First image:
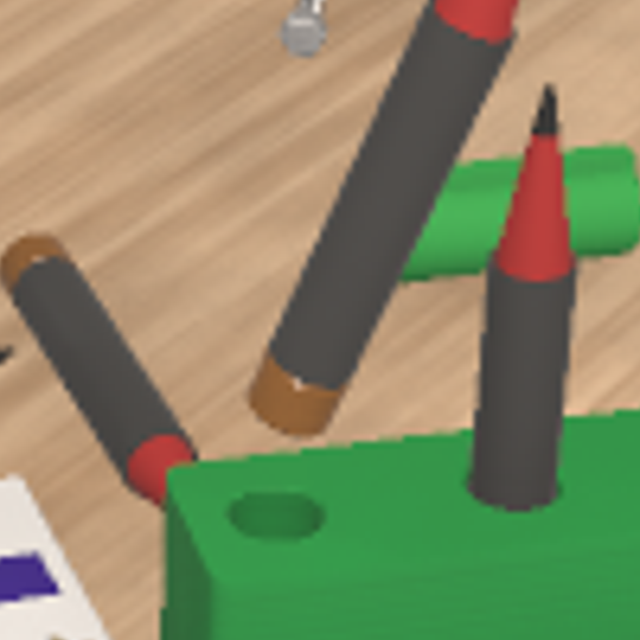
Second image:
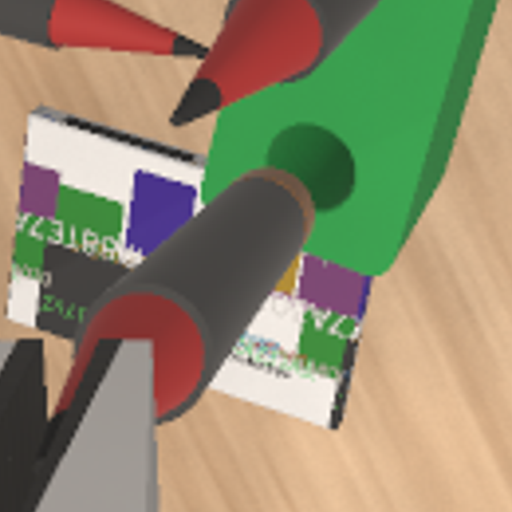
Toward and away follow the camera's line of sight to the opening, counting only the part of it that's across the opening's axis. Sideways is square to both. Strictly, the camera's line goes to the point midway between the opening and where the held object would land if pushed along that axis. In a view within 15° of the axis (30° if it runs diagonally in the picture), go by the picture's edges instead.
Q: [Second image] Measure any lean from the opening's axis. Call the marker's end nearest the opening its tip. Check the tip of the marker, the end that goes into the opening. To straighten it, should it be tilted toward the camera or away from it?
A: Toward the camera
